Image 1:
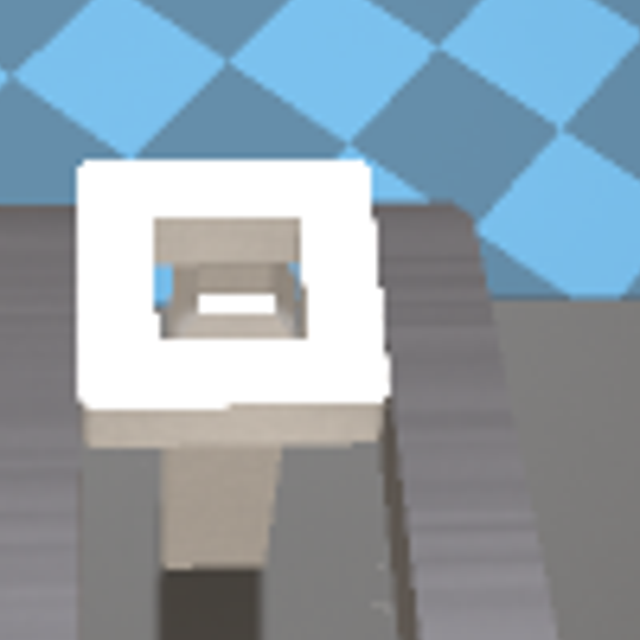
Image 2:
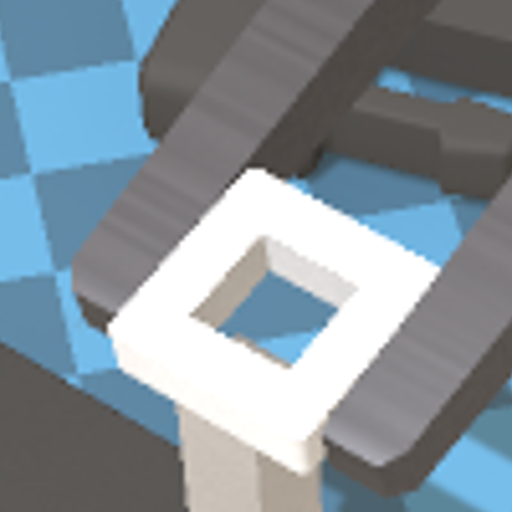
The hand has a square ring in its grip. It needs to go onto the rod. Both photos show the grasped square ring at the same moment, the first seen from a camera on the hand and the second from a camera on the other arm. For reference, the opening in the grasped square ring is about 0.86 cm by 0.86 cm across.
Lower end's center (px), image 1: (226, 323)
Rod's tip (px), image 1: (235, 280)
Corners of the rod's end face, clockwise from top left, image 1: (197, 249), (270, 248), (273, 312), (200, 313)
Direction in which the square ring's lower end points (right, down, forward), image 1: [-0.07, 0.61, 0.79]
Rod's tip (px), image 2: (245, 374)
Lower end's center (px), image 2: (281, 338)
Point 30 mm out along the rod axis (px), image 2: (222, 62)
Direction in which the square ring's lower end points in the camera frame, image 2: [0.06, 0.45, 0.89]
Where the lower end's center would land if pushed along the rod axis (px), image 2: (282, 348)
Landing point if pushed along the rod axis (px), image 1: (226, 332)
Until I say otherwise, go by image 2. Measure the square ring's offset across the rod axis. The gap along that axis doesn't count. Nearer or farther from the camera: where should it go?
nearer
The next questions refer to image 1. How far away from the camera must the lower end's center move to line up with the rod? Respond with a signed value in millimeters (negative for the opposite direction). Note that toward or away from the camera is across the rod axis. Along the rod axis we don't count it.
+3.5
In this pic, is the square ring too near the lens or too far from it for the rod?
Too near
